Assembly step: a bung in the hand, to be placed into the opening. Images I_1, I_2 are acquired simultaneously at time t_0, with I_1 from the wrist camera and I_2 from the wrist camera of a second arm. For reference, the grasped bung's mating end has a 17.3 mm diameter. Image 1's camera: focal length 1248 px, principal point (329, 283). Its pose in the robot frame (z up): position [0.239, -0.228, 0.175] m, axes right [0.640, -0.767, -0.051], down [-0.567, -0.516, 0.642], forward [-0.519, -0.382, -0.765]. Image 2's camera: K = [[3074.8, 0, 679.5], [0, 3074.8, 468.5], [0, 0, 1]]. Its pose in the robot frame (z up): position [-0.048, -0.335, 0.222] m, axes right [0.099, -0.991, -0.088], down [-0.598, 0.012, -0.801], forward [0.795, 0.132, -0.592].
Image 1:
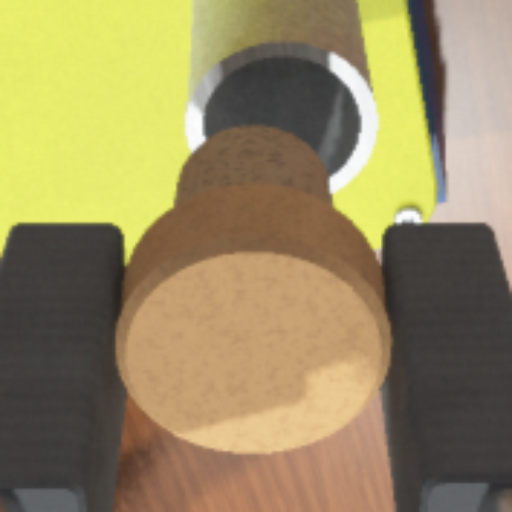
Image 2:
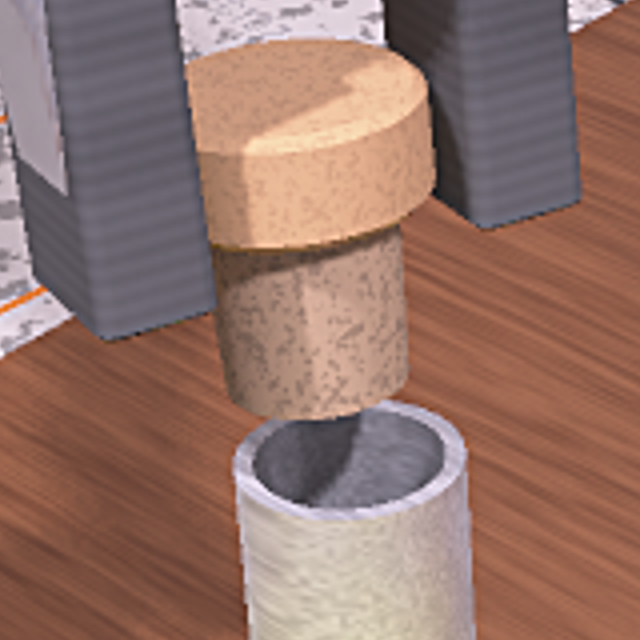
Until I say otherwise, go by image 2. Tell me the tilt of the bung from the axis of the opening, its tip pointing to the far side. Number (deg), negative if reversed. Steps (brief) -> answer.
If it were straight, the bung would be seen about 60° from end-on
It's seen about 63° from end-on
Its tail end leans 63 - 60 = 3° to the far side, so its tip points to the near side
So: -3
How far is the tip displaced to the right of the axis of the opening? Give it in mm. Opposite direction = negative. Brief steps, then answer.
Tip at (317, 376), opening at (349, 457)
Gap along the axis ≈ 10.4 mm
Pushed straight in, it lands at (326, 476)
Its miss has a component of 25.1 px left
Scale that way ≈ 11.05 px/mm
Offset = 25.1 / 11.05 = 2.3 mm
So: -2.3
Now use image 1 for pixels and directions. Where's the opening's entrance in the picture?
(282, 127)
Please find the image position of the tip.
(253, 194)
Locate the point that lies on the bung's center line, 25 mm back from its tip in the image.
(254, 339)
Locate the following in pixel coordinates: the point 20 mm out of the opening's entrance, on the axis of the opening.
(288, 234)
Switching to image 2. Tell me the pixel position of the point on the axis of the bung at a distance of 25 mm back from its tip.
(286, 115)
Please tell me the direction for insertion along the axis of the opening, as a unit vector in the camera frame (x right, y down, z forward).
[0.01, 0.85, 0.53]
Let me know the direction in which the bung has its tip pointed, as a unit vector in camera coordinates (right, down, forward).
[0.05, 0.87, 0.49]
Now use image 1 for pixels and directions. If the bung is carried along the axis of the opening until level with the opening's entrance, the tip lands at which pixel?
(252, 141)
